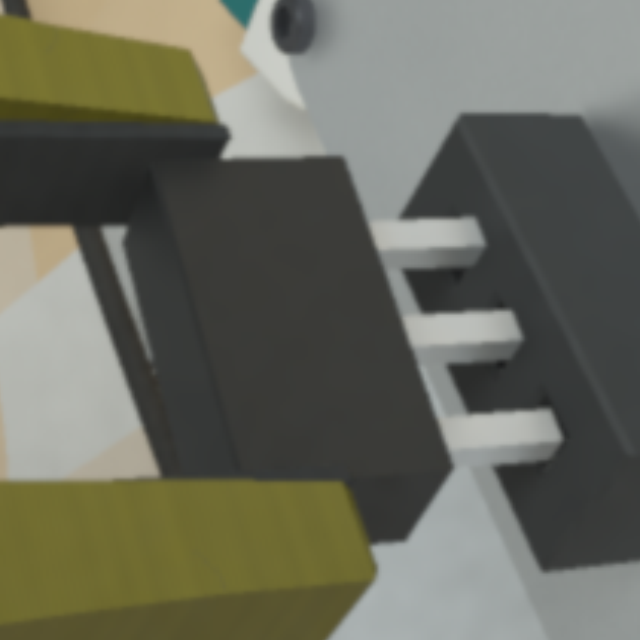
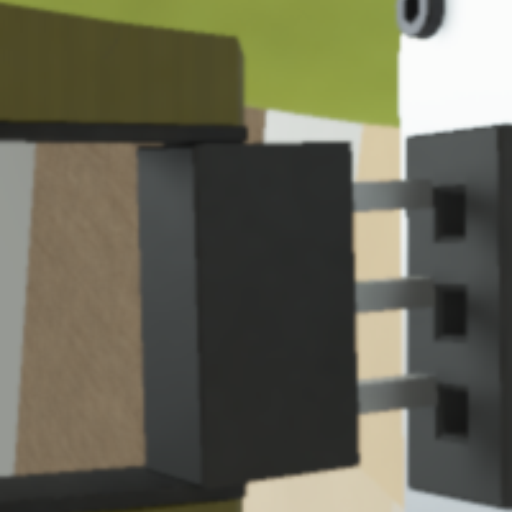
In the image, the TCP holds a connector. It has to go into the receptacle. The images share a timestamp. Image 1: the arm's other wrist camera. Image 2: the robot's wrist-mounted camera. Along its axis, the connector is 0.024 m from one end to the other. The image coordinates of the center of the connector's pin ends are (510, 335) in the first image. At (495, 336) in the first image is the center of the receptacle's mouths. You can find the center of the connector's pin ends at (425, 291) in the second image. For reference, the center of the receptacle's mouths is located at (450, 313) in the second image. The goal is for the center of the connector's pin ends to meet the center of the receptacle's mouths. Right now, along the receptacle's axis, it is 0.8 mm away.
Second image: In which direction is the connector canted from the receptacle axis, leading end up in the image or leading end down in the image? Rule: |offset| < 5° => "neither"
neither
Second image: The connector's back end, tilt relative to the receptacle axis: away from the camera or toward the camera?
toward
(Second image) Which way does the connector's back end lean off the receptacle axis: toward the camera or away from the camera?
toward
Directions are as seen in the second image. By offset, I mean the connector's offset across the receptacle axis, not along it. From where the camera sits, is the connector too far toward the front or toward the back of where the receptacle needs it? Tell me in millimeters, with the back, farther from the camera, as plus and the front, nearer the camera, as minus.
+2.4 mm
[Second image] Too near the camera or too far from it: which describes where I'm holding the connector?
Too far from it.
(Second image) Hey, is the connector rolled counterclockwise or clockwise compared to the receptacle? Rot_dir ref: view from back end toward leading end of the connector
clockwise
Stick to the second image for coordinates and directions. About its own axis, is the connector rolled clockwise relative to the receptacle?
yes
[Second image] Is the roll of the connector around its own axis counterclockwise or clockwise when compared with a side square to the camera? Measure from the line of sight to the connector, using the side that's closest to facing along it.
clockwise
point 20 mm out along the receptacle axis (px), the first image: (240, 350)
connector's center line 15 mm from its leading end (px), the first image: (308, 346)
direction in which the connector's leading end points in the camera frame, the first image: [0.94, -0.02, 0.35]
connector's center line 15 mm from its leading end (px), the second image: (272, 304)
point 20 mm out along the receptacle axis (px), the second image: (229, 316)
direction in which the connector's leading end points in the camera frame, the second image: [0.86, -0.03, 0.50]
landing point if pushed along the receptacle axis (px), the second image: (433, 291)
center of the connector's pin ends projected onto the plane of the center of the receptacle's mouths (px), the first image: (519, 334)
